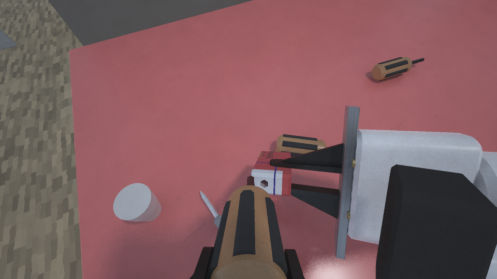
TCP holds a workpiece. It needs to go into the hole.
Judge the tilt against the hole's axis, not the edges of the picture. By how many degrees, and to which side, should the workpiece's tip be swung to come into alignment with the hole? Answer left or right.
9 degrees, right
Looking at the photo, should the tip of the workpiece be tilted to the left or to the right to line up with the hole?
To the right.
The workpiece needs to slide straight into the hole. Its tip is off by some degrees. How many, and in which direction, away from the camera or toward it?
3 degrees, away from the camera.
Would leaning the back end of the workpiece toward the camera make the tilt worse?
Yes
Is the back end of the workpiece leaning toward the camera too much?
Yes
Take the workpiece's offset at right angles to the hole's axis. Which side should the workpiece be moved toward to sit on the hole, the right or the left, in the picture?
right
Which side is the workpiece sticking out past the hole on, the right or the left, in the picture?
left
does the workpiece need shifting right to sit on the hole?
yes
